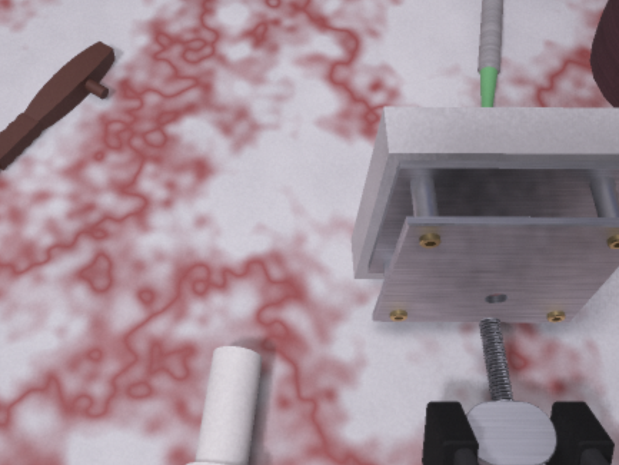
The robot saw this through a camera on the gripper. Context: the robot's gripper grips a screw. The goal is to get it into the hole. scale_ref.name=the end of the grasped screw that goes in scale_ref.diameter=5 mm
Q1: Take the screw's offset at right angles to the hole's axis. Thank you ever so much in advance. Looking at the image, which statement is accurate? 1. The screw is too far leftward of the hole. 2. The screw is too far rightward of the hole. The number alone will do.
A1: 1
